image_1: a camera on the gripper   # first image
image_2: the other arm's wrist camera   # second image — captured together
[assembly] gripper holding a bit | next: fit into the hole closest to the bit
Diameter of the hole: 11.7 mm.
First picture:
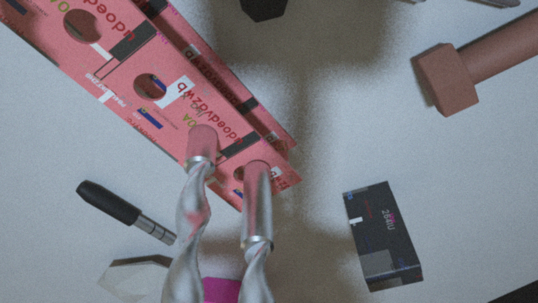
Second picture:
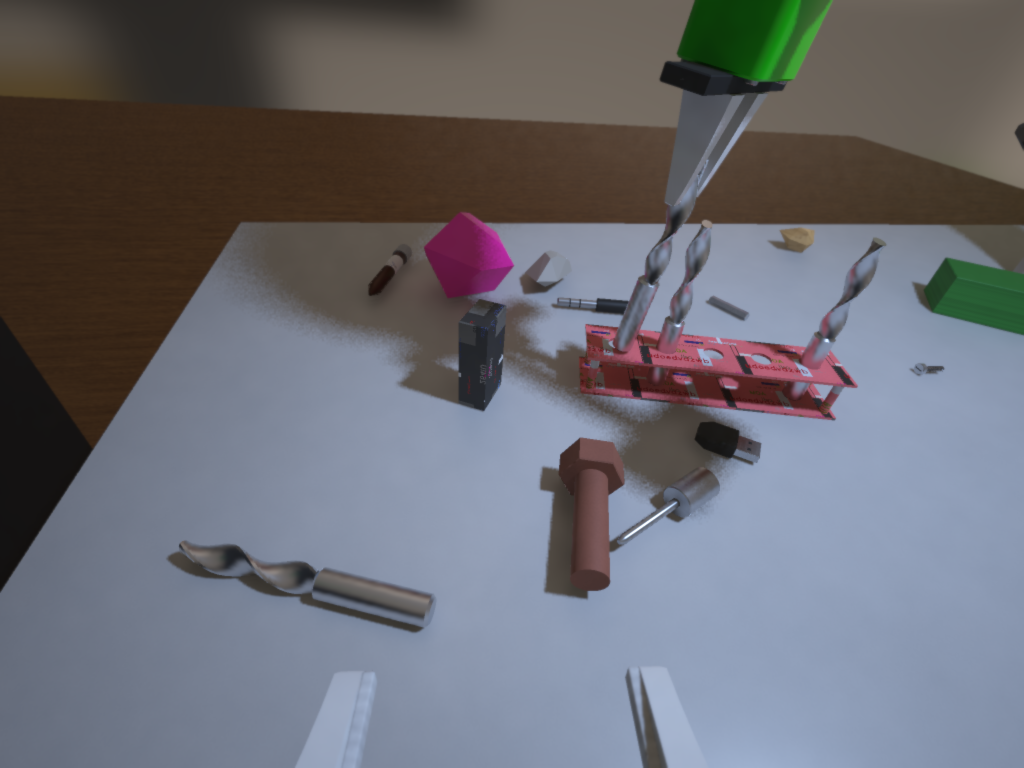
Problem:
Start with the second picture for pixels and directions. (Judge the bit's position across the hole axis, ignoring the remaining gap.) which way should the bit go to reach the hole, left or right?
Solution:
left
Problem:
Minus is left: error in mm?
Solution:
2.2 mm
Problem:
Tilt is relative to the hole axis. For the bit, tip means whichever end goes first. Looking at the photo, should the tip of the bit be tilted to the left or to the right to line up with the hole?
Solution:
To the right.
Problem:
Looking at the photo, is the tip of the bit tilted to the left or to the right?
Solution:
To the left.
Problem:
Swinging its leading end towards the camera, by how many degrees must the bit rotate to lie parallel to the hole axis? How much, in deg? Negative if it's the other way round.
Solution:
+1
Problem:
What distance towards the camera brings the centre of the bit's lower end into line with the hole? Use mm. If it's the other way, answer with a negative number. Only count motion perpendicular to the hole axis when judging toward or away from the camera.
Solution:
-6.1
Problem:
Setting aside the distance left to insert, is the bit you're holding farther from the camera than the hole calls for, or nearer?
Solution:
Nearer
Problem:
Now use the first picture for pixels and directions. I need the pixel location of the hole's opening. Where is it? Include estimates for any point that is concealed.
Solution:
[246, 174]
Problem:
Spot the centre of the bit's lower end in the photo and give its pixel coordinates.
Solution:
[257, 170]
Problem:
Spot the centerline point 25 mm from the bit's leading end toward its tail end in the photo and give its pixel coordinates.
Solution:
[257, 210]
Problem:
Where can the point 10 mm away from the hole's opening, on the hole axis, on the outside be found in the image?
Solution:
[246, 191]
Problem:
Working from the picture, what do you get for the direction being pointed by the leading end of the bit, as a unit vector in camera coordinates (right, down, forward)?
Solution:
[-0.02, -0.57, 0.82]
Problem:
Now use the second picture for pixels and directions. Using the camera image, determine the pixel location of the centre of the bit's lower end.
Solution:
[621, 347]
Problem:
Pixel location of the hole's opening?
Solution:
[618, 343]
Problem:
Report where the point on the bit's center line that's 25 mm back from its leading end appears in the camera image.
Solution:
[636, 310]
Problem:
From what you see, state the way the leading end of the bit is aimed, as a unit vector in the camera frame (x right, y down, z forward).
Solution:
[-0.18, 0.72, 0.67]
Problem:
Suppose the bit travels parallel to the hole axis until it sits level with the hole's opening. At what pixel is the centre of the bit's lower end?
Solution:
[620, 349]
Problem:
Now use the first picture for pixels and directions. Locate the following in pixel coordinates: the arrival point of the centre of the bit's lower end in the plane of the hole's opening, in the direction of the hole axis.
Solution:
[257, 167]
